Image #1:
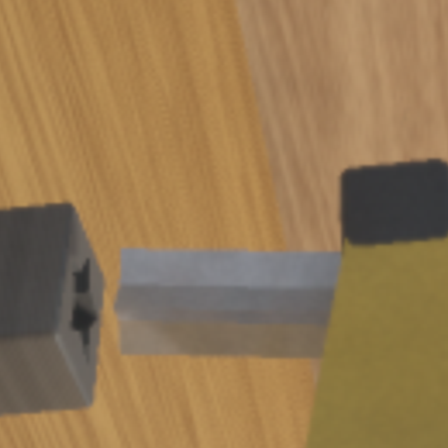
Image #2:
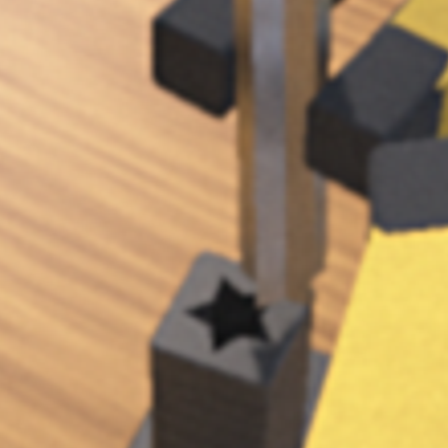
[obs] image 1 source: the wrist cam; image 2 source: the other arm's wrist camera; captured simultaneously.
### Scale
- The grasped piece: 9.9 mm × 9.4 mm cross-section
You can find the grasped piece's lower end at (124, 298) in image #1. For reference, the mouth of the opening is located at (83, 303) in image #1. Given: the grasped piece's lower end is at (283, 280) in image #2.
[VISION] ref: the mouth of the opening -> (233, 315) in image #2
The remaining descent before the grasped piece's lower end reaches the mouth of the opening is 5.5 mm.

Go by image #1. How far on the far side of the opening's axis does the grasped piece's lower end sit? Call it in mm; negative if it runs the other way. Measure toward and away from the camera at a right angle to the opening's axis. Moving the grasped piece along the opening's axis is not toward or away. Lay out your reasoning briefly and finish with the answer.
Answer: Image #1: tip at (124, 298), opening at (83, 303)
Image #2: tip at (283, 280), opening at (233, 315)
Let g be the gap along the axis, d the offset away from image #1's camera, and s the offset downward in image #1
s ≈ -0.2 mm
In image #1 it looks 4.0 mm out along the axis: 0.97 g + 0.25 d = 4.0
In image #2 it looks 5.5 mm across the axis (right is positive): -0.98 d - 0.2 s = 5.5
Solving: g = 5.6 mm, d = -5.6 mm
Final answer: -5.6

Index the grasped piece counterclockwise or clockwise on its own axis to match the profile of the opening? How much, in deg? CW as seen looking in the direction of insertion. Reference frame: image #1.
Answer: 13° counterclockwise

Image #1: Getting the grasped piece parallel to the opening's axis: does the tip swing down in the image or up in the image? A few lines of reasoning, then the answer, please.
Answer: Tip at (124, 298)
10 mm back along its center line: (225, 300)
If it were straight, that would be at (225, 288)
The difference has a component of 11.6 px down in the image
At about 10.73 px/mm, that's 11.6 / 10.73 = 1.1 mm
Its rear end leans asin(1.1 / 10) = 6° that way, so its tip points up in the image
Final answer: Down

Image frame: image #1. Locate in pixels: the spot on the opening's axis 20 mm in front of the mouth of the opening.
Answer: (278, 285)

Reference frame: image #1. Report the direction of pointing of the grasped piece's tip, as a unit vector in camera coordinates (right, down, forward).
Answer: [-0.99, 0.01, 0.10]

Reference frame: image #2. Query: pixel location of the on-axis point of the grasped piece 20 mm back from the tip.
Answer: (283, 149)

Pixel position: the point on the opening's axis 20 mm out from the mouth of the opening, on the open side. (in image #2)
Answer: (236, 202)

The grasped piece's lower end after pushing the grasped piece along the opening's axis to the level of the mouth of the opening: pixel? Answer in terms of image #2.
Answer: (281, 309)

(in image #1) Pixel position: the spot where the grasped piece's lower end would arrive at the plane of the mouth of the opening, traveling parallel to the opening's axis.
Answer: (68, 303)

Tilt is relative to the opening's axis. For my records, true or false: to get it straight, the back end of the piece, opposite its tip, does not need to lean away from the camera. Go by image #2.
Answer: True

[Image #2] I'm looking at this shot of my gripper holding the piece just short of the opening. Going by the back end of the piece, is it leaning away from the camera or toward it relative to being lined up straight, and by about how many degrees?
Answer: Away from the camera, 6°
